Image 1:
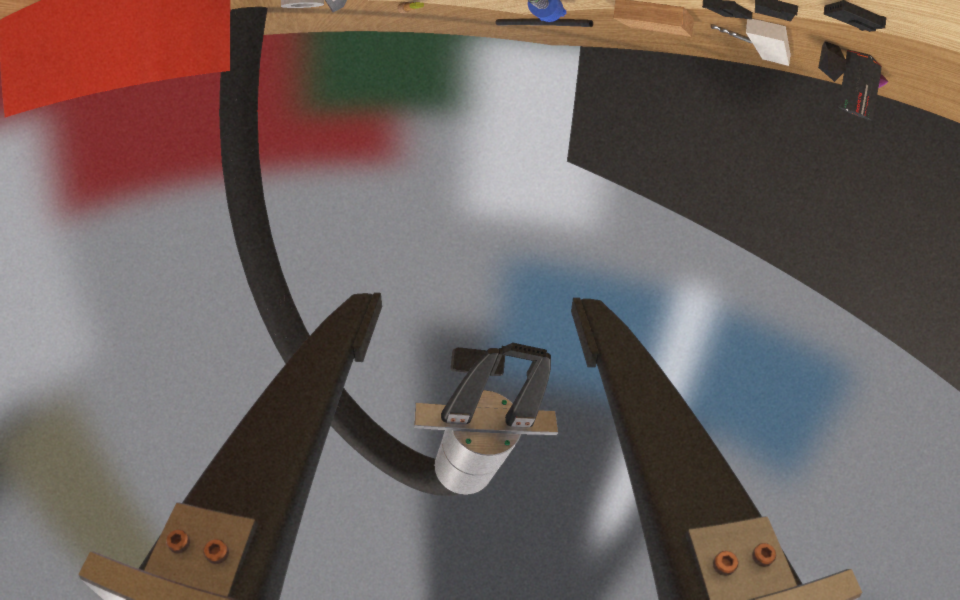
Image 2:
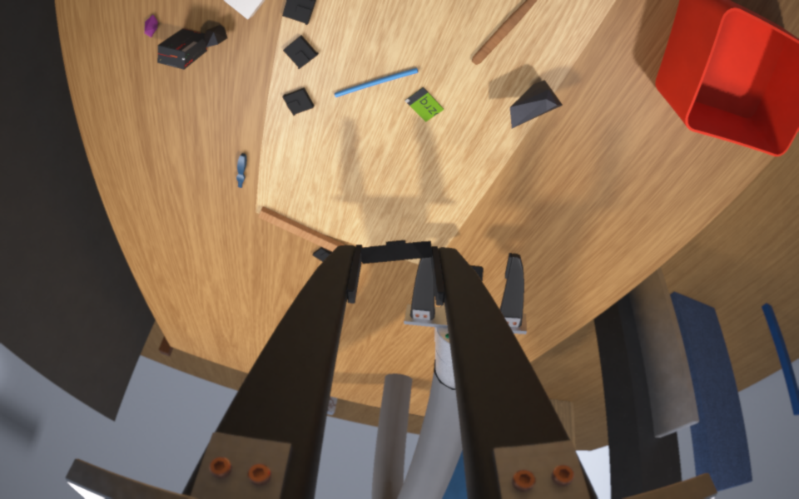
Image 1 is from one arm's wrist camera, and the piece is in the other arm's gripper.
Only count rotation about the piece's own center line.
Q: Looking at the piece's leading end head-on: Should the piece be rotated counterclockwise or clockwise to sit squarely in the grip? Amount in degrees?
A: Counterclockwise, 7 degrees
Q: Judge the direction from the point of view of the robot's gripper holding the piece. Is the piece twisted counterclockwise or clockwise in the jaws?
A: Counterclockwise
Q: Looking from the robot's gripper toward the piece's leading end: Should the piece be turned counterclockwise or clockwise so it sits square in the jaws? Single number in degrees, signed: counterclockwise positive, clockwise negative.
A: -7
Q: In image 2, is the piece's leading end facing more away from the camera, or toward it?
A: Away
